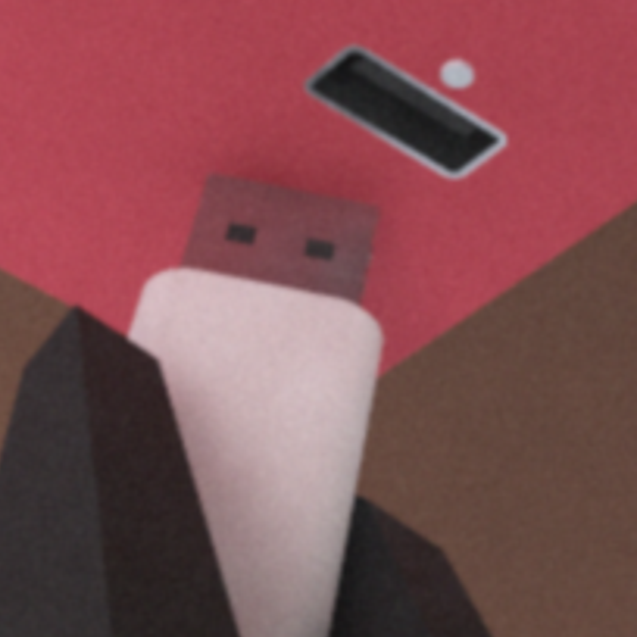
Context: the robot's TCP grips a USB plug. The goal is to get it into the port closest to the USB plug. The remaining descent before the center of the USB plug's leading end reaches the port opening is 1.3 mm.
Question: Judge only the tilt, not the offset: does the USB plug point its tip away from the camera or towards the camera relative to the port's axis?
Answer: Away

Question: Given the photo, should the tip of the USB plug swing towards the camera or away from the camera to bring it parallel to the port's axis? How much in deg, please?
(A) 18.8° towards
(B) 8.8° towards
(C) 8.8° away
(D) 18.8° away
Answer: B

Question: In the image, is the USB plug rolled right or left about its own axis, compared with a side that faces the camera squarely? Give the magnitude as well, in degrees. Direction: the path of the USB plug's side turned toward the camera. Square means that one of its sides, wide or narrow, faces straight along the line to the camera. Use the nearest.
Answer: Left, 4.3°

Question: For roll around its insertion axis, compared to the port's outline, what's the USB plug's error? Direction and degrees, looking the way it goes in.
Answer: Counterclockwise 31.5°

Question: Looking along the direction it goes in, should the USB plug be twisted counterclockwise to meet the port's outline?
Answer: No.

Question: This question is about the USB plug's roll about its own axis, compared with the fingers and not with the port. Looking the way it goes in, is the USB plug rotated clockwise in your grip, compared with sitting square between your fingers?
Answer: No

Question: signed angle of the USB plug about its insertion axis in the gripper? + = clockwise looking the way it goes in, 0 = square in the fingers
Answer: -30.9°

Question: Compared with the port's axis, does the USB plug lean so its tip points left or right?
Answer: Right

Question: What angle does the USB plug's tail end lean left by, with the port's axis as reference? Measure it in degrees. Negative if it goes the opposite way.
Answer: 3.7

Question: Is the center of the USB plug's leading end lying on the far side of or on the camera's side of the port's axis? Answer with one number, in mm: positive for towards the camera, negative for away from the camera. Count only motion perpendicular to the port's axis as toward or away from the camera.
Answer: -10

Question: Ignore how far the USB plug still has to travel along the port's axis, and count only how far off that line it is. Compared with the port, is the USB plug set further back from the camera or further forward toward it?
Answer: Further back

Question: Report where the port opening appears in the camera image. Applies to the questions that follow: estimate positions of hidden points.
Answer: [405, 113]

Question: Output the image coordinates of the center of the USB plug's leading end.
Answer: [290, 211]

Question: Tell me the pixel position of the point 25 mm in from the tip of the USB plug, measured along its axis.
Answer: [222, 481]

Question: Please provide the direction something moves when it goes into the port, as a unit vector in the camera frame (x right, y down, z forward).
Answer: [0.13, -0.70, 0.70]

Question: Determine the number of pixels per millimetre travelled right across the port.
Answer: 15.3

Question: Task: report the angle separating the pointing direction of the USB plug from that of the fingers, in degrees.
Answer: 23.2°

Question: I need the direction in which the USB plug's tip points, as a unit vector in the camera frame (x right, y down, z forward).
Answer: [0.19, -0.57, 0.80]

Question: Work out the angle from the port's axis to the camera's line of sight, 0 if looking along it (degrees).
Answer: 47.0°

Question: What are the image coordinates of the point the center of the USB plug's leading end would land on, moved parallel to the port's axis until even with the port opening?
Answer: [292, 197]

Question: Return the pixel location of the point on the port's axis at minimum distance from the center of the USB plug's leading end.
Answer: [404, 127]
